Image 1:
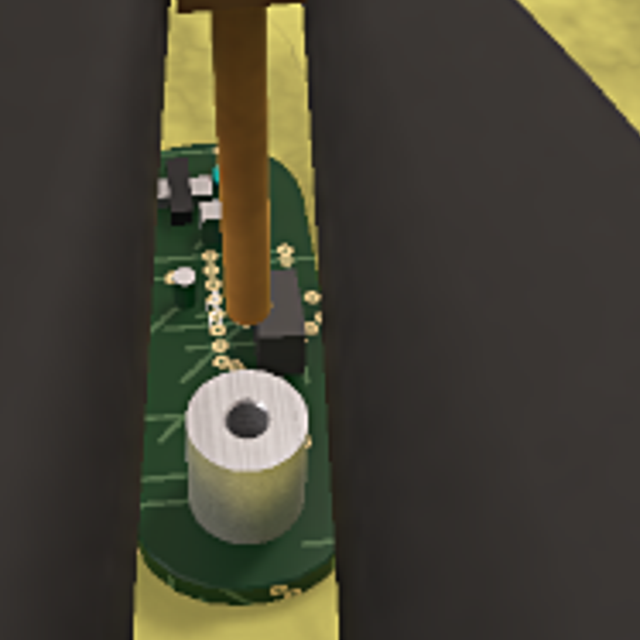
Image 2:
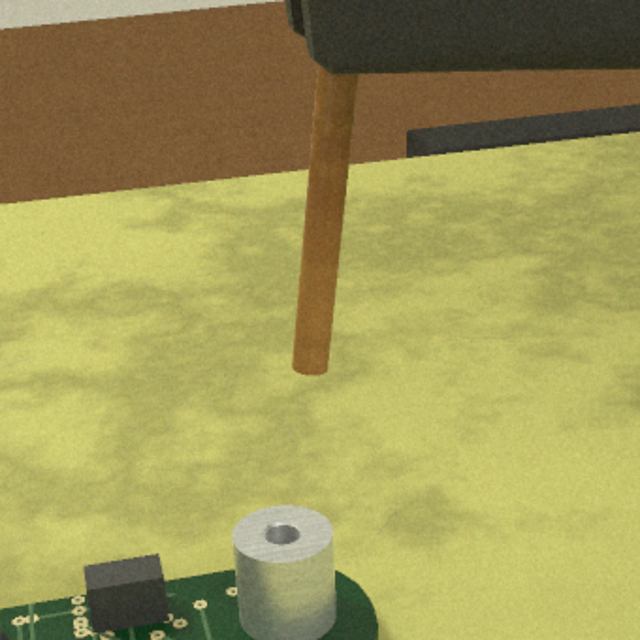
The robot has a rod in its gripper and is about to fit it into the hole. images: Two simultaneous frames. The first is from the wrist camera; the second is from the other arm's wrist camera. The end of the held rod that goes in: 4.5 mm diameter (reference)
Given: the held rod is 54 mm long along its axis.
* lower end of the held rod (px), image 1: (248, 306)
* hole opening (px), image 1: (247, 419)
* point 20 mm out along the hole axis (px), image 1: (247, 297)
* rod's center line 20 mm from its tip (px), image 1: (243, 179)
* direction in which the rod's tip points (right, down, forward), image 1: [0.03, 0.71, 0.70]
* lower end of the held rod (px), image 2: (309, 367)
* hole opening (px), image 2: (282, 533)
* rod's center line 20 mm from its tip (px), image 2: (324, 213)
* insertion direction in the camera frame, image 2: [0.07, 0.88, 0.47]
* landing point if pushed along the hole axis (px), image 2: (317, 529)
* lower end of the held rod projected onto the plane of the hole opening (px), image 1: (247, 455)

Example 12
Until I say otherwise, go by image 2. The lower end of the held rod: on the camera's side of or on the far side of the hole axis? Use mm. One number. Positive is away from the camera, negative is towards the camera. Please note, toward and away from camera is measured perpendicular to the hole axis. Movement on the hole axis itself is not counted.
0

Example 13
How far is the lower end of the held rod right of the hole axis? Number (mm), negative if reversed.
5

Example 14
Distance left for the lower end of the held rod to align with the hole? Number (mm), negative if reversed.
5

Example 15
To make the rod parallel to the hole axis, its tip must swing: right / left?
right

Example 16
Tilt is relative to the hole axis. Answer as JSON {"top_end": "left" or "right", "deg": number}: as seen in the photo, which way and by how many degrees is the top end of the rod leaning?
{"top_end": "right", "deg": 7.3}

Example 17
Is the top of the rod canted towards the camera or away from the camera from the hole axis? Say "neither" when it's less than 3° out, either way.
neither

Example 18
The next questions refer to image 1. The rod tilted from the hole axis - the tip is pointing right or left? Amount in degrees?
1.4° right
